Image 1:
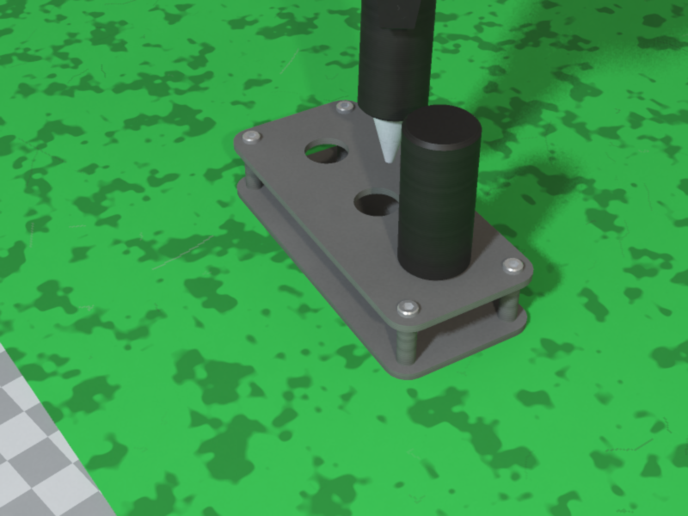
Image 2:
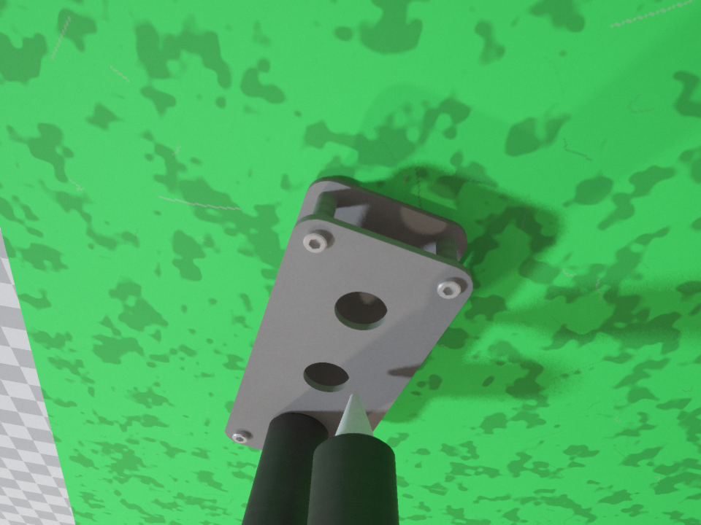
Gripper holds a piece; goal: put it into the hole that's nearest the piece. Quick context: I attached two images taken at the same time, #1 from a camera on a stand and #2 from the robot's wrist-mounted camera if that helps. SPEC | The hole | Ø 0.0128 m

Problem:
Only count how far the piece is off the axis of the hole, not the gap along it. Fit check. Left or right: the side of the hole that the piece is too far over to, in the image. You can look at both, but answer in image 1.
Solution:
Right

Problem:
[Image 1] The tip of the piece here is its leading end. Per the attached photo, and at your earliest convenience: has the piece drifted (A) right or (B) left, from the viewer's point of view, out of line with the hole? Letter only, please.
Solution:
A

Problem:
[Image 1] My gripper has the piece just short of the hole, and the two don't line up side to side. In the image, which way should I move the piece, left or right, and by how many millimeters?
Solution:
Left, 3.0 mm

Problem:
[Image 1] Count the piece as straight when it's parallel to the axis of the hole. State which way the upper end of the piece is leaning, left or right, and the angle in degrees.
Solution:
Right, 2 degrees

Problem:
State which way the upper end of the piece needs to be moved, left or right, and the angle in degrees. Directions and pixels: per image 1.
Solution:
Left, 2 degrees

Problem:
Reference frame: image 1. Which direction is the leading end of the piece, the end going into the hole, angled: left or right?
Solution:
left

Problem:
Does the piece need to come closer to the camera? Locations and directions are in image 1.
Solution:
Yes.

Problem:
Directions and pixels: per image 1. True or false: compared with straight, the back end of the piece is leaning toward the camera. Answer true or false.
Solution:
false

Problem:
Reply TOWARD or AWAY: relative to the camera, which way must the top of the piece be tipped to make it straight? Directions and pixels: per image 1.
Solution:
TOWARD

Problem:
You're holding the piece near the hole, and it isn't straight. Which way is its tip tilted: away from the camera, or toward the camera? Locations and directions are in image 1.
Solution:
toward
